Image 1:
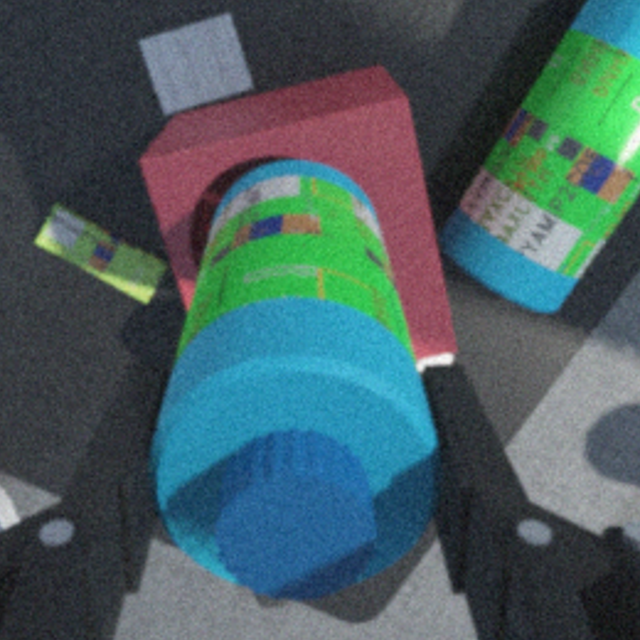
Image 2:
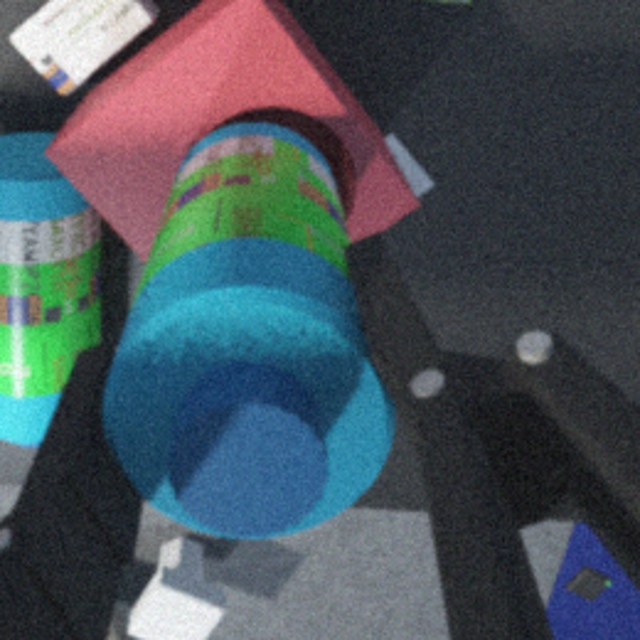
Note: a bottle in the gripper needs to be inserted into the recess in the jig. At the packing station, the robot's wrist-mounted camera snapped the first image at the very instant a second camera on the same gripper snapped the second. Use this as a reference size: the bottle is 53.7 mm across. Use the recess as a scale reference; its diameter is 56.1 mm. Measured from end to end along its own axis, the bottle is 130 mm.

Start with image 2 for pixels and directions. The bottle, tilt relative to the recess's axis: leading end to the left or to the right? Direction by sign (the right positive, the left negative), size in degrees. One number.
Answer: 1
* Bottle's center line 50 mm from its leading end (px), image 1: (295, 311)

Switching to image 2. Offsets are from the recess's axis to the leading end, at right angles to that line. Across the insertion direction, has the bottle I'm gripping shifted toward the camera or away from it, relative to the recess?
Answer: It has shifted away from the camera.

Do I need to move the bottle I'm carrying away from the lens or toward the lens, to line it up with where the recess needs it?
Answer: I need to move it toward the lens.
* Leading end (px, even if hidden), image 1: (295, 237)
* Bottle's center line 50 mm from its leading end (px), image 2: (252, 265)
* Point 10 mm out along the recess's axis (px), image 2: (272, 199)
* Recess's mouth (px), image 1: (274, 239)
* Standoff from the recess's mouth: 1.3 mm
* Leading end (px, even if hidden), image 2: (254, 200)
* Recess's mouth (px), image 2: (271, 188)
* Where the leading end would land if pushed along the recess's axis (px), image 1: (295, 236)
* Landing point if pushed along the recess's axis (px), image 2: (253, 198)
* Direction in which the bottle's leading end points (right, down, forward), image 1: [0.00, -0.36, 0.93]

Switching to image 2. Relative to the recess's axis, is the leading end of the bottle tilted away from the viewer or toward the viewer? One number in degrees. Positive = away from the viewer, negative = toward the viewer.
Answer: 3

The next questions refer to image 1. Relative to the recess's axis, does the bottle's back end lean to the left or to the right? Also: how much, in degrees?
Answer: 0 degrees

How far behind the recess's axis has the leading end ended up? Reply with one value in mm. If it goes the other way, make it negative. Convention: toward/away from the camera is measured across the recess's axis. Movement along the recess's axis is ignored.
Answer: -1.2
